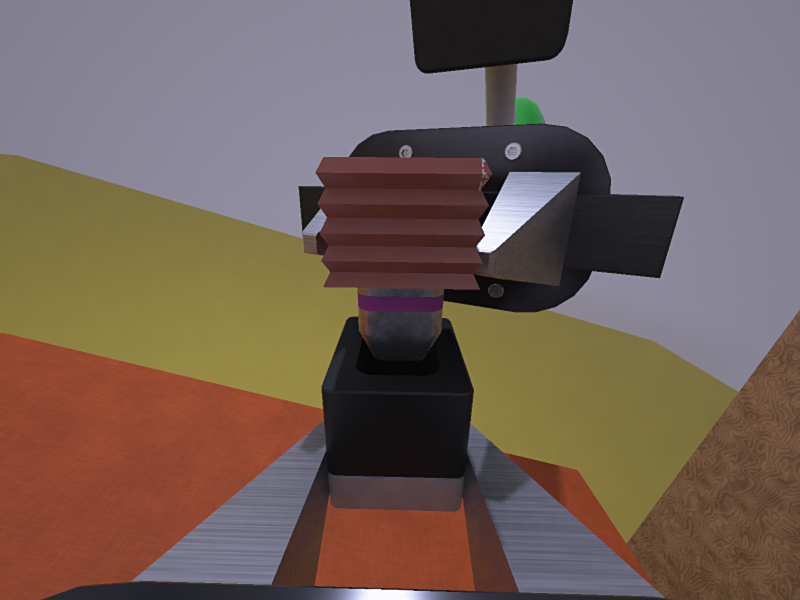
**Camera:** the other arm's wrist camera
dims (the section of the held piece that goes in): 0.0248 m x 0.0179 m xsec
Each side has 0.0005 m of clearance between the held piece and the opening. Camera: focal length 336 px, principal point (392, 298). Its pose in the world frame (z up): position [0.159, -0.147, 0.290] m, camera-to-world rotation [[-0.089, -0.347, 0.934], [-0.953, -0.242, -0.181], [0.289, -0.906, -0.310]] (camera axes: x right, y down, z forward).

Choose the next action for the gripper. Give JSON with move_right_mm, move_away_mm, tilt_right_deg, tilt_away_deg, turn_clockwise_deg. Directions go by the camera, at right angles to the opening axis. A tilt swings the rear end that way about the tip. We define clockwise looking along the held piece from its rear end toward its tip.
{"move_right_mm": -0.4, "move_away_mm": -0.1, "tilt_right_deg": 0, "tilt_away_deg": 0, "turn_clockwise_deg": 0}

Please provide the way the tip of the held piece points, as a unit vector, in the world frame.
[0.00, -0.28, -0.96]

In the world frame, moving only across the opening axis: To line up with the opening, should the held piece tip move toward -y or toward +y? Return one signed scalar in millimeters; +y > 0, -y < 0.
+0.4

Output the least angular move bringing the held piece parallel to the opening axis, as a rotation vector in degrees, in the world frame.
[0, 0, 0]

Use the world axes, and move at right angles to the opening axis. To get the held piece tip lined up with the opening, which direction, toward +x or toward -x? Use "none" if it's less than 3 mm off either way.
none

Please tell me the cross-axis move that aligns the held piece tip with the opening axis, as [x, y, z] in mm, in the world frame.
[-0.1, 0.4, -0.1]

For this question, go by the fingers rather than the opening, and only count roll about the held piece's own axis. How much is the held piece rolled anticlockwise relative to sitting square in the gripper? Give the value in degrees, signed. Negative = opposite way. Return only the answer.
+23.1
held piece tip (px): (399, 343)
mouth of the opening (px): (398, 346)
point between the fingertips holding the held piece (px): (385, 251)
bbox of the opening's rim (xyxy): [353, 324, 441, 376]
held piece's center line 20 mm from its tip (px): (400, 265)
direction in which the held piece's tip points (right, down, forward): [-0.01, 0.94, 0.35]
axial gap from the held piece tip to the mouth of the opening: 0.9 mm
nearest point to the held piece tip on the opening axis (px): (398, 343)
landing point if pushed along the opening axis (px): (399, 346)
